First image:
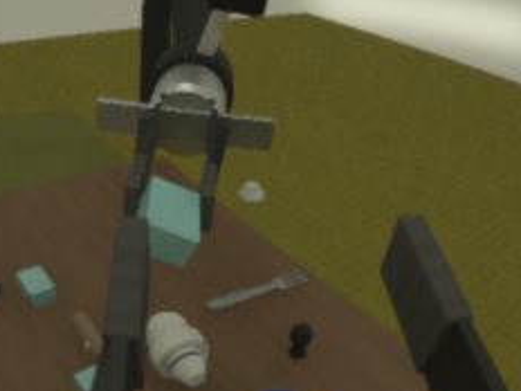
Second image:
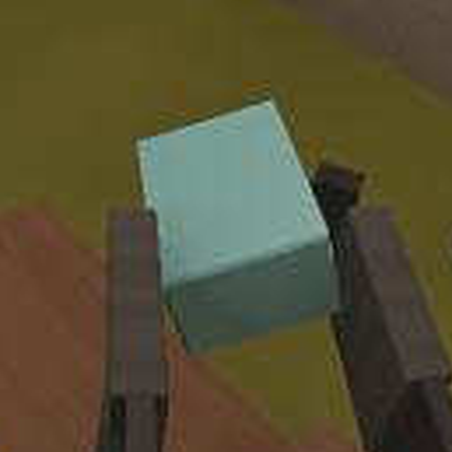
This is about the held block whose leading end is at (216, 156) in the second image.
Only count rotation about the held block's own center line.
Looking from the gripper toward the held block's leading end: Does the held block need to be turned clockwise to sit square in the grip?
yes
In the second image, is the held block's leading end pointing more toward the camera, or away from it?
away
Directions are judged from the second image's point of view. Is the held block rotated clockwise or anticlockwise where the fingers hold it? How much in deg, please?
20° anticlockwise
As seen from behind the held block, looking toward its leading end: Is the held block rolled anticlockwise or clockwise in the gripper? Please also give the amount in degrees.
20° anticlockwise
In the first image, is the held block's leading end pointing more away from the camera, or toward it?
toward
